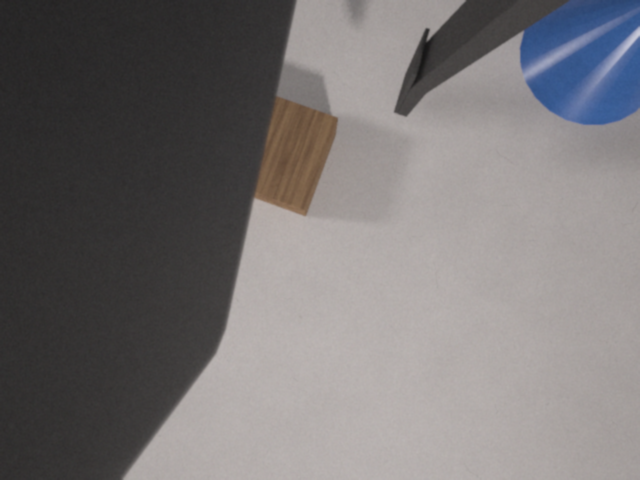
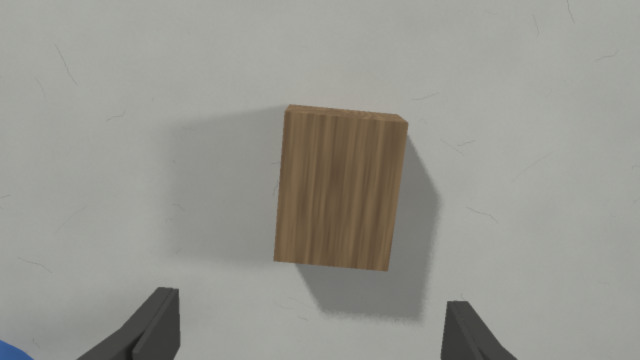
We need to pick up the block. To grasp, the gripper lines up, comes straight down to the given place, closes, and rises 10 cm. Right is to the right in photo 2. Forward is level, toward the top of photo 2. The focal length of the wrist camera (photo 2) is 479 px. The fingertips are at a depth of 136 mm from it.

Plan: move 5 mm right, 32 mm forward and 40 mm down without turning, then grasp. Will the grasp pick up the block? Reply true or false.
true

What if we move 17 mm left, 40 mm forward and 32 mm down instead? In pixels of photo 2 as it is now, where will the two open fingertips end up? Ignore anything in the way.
(147, 155) and (375, 166)
